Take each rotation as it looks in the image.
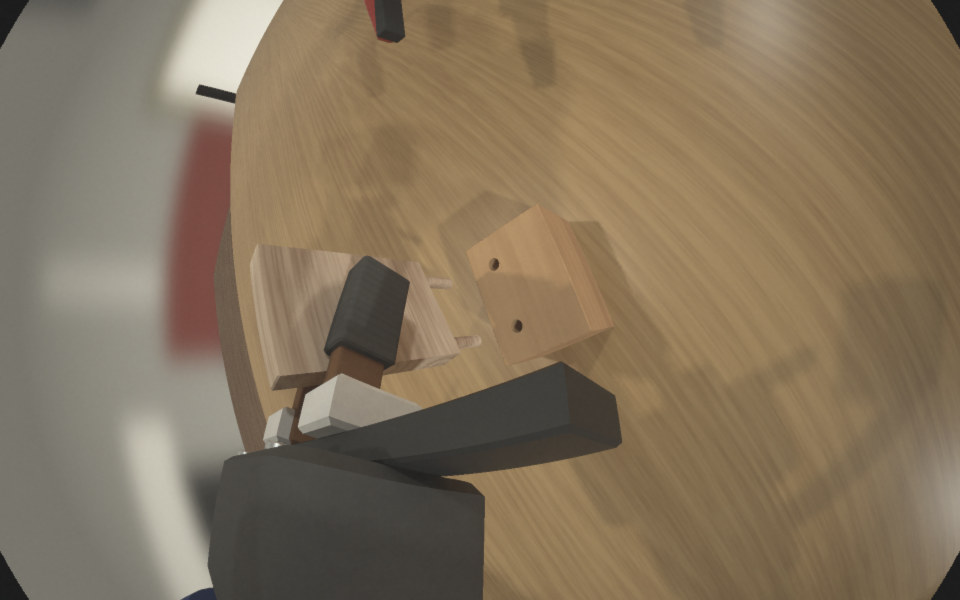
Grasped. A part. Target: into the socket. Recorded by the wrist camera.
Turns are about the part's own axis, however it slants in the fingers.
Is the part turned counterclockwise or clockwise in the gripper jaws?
counterclockwise
